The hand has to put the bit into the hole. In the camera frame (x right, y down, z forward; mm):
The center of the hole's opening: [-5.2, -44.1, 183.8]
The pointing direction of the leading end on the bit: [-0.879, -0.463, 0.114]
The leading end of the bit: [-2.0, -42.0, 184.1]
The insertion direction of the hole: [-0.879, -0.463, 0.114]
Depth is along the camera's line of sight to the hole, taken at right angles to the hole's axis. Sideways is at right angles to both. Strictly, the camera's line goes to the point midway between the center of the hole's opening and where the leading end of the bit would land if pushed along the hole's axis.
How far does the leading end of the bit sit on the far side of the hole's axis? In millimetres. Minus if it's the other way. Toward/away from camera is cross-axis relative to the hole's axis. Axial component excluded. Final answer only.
1
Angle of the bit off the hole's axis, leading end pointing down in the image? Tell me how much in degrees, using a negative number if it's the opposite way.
0
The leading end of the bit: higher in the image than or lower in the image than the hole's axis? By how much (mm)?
lower, 1 mm
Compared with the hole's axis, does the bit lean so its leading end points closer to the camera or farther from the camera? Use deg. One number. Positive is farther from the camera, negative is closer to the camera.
0
